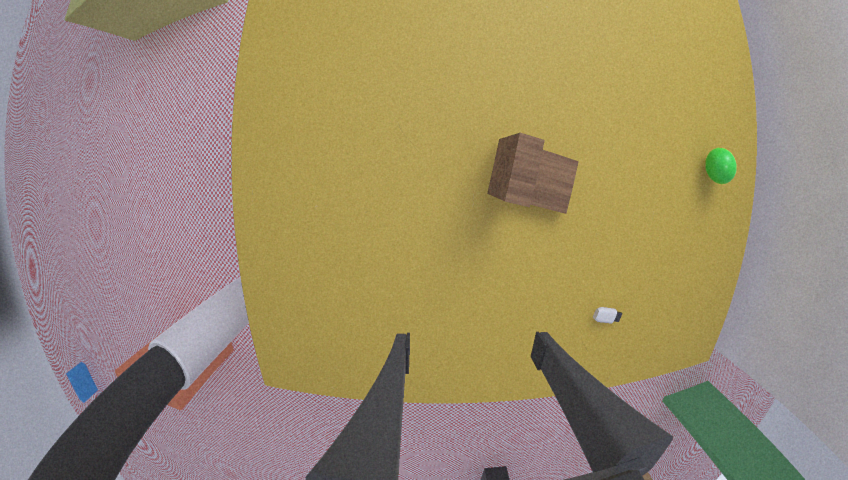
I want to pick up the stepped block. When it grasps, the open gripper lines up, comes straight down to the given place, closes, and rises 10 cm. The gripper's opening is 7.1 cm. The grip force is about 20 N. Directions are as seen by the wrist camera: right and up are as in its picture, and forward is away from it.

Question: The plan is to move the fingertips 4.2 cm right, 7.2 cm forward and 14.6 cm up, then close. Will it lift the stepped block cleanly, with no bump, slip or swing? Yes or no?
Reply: Yes

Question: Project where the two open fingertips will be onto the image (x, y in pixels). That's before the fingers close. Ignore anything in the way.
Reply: (466, 131) and (547, 139)

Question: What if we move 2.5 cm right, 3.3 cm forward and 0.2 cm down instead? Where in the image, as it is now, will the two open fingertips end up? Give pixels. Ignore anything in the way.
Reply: (450, 331) and (549, 328)

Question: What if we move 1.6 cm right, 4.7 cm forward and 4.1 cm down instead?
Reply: (435, 374) and (527, 371)

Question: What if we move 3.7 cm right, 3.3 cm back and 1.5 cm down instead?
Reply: (486, 396) and (610, 381)

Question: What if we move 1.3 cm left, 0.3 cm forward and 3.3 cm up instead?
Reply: (385, 286) and (513, 288)
